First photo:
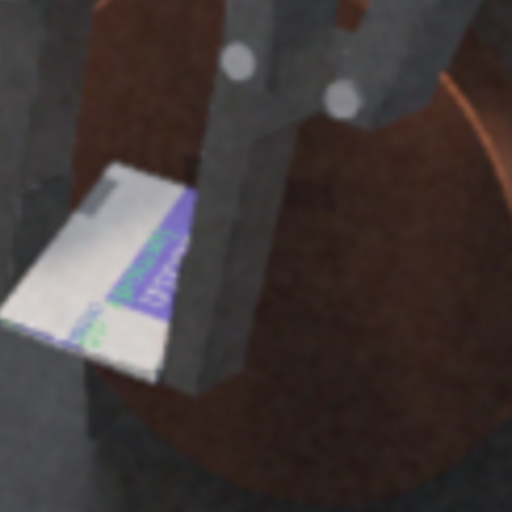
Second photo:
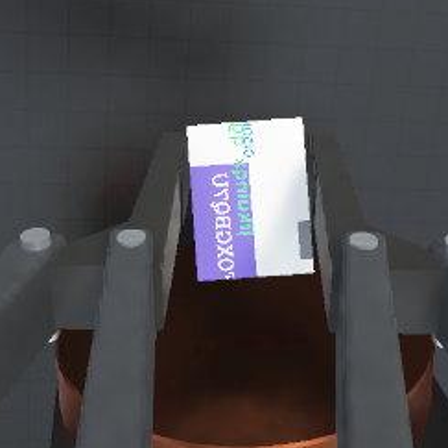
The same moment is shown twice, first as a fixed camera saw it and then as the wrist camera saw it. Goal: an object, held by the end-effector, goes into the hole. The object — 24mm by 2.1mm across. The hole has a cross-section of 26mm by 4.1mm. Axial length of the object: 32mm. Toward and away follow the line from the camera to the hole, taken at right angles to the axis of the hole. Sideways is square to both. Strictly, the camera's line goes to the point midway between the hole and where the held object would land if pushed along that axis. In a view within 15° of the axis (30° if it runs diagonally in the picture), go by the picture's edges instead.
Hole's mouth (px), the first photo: (258, 183)
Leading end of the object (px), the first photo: (188, 192)
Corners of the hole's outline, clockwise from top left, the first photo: (183, 155), (335, 186), (336, 213), (184, 181)
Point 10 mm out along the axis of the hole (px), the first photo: (222, 206)
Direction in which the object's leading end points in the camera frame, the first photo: [0.50, -0.58, 0.64]
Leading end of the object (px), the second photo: (255, 276)
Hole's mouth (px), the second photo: (252, 342)
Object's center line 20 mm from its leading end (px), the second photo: (248, 179)
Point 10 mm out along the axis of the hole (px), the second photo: (252, 301)
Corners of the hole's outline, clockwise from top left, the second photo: (192, 342), (307, 331), (311, 341), (194, 352)
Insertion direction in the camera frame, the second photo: [0.00, 0.95, 0.31]
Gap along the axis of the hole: 19.1 mm
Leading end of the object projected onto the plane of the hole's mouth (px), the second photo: (255, 356)
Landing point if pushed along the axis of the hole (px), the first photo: (258, 149)

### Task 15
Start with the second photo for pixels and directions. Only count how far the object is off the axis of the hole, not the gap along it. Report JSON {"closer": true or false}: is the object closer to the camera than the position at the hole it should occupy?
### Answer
{"closer": true}

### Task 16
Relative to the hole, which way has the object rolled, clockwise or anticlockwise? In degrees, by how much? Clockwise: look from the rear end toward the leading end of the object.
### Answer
9 degrees clockwise

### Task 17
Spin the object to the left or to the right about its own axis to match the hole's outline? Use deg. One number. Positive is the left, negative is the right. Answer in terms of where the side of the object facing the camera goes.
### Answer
-9

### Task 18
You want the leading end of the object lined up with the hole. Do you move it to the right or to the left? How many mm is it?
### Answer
0.8 mm left

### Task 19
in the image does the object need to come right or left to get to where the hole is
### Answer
left

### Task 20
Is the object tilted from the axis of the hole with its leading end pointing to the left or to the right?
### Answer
Right

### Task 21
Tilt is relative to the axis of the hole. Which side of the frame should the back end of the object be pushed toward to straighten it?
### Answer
Right

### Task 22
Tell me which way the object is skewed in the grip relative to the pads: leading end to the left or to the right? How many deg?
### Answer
5 degrees right

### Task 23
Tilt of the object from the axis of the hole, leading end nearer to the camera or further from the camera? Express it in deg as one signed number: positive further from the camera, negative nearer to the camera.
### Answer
-20

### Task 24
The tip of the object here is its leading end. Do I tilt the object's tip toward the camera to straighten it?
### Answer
No.

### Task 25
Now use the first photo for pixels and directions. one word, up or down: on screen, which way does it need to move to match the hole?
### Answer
down

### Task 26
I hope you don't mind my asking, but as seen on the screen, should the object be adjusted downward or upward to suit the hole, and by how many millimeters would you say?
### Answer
Downward, 4.3 mm
